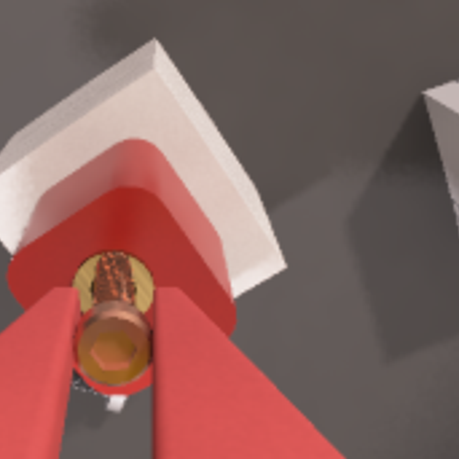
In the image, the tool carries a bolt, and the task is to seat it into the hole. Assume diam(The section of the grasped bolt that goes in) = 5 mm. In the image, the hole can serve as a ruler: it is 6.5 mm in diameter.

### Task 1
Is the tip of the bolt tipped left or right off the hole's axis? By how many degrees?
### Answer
Left, 2 degrees

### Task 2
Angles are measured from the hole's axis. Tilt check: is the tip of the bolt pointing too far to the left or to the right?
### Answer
left

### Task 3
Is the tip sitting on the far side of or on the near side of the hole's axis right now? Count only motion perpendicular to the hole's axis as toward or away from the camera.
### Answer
Near side

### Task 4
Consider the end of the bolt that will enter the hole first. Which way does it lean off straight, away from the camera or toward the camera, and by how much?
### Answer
Away from the camera, 10°

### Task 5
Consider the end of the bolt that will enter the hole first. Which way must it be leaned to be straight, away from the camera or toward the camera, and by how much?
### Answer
Toward the camera, 10°
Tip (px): [113, 268]
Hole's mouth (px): [113, 290]
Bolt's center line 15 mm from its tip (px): [113, 303]
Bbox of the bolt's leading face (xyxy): [95, 251, 132, 286]
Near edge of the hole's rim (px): [116, 269]
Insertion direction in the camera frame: [0.00, -0.50, 0.87]
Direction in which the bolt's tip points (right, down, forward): [-0.05, -0.34, 0.94]
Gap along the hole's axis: 3 mm
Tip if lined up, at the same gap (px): [112, 300]
